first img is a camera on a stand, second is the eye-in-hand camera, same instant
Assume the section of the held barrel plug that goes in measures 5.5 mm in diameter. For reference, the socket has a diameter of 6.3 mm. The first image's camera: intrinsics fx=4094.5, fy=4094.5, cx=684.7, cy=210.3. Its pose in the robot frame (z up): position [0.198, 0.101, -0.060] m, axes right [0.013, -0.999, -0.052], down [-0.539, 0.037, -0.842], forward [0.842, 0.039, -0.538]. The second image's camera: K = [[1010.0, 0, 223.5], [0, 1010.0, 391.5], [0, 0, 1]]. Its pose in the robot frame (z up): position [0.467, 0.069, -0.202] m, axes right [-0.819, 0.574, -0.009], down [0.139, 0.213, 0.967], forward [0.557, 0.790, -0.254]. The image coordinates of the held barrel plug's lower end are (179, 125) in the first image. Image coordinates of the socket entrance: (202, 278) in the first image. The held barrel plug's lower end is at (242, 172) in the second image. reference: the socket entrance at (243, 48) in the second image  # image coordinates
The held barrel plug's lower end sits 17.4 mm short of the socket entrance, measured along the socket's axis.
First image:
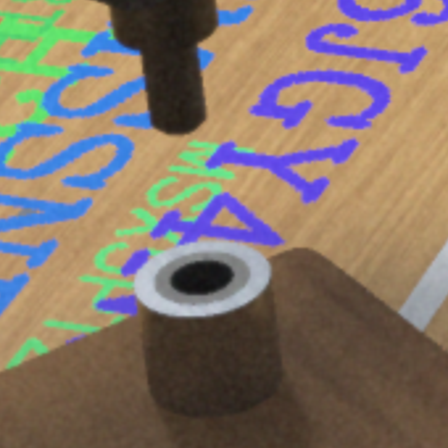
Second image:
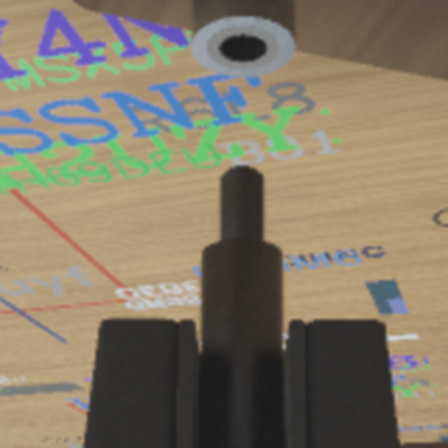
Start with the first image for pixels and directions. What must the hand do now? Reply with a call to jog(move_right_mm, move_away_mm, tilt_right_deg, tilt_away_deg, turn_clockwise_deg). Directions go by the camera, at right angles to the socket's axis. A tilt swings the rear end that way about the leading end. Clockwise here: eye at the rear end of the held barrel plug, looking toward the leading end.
jog(0.1, -0.1, 0, 0, 0)
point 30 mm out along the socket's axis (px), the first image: (165, 11)
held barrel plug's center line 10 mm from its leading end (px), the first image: (166, 35)
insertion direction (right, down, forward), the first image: [0.05, 0.84, 0.54]
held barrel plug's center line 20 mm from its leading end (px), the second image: (241, 324)
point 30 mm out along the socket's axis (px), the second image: (241, 266)
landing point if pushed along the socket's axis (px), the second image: (243, 49)
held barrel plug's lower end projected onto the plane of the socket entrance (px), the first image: (200, 277)
